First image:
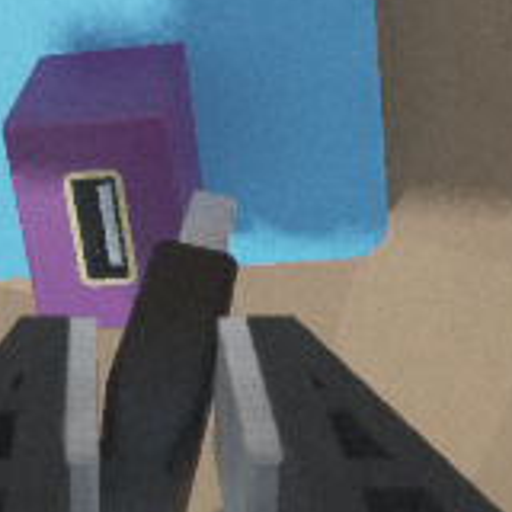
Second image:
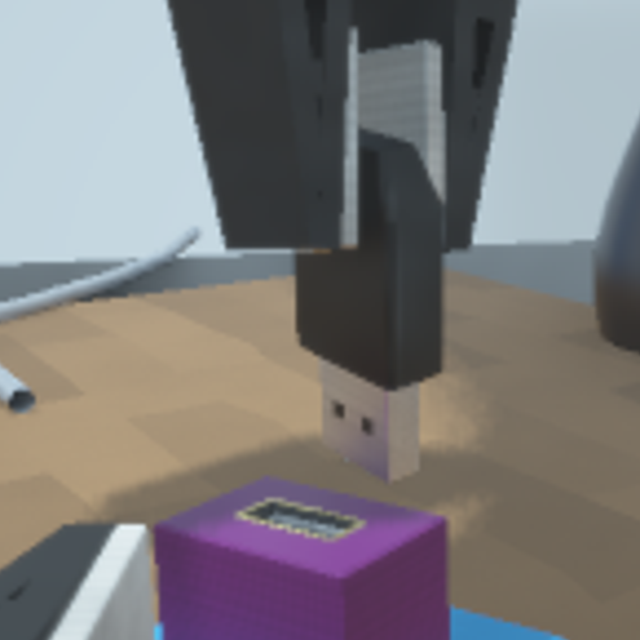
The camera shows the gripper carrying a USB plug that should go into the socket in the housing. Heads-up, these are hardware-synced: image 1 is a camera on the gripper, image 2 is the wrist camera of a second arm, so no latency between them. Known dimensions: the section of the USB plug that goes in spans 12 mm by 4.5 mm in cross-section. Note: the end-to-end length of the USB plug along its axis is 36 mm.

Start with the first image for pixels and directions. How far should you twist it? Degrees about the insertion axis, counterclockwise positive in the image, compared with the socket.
+15
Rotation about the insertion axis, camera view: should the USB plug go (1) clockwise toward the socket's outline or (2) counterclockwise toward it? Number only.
2
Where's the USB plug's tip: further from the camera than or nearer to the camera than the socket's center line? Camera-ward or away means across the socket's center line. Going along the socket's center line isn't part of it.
Nearer
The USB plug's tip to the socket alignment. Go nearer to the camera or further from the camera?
Further
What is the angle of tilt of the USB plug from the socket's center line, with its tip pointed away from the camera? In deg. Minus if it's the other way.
-9
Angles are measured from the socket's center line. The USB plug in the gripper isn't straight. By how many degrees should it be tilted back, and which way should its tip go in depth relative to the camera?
9°, tip away from the camera
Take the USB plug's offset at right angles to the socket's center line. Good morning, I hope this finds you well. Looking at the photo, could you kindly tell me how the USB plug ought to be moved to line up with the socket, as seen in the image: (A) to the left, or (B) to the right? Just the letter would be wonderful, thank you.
A
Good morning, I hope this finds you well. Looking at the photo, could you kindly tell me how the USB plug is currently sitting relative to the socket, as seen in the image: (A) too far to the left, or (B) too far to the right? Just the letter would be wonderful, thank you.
B
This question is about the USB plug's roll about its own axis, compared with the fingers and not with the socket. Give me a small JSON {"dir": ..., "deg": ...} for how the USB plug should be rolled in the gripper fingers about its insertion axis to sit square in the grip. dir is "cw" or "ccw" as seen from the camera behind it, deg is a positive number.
{"dir": "ccw", "deg": 4}
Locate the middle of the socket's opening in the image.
(100, 229)
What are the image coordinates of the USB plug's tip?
(208, 240)
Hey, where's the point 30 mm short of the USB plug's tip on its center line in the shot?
(146, 453)
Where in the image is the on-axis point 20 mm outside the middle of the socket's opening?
(70, 331)
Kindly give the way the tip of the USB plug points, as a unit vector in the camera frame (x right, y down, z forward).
[0.25, -0.51, 0.83]
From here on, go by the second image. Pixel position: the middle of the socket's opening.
(300, 519)
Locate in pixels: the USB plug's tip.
(370, 458)
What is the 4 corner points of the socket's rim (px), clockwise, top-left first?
(241, 515), (271, 501), (360, 523), (331, 538)
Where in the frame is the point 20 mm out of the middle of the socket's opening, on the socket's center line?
(291, 331)
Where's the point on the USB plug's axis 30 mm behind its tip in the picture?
(366, 197)
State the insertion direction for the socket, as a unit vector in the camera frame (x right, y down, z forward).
[0.02, 0.98, 0.22]
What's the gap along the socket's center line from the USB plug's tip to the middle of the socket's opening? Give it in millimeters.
3.4 mm
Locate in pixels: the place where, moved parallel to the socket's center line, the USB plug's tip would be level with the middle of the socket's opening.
(370, 487)
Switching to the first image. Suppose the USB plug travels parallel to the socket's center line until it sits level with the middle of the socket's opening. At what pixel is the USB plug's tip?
(210, 225)
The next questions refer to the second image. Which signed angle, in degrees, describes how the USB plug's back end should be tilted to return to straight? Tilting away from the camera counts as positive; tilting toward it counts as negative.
+10°
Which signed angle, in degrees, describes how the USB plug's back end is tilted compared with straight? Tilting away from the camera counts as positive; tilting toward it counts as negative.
-10°
